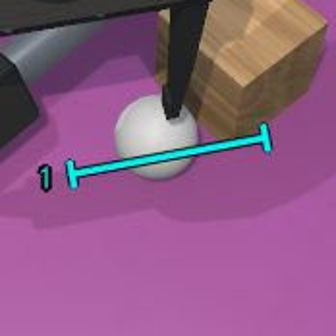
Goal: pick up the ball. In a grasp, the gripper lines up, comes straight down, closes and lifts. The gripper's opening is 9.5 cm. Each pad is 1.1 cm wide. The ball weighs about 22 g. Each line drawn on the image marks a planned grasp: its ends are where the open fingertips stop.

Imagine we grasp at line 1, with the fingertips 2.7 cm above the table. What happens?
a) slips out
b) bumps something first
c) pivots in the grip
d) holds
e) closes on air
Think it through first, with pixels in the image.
Open fingertips: (72, 174) and (265, 137)
Way in: clear.
The fingers overlap it by 1.2 cm from their tips.
They meet a corner or a slope.
That's too steep for friction to hold.
Answer: a
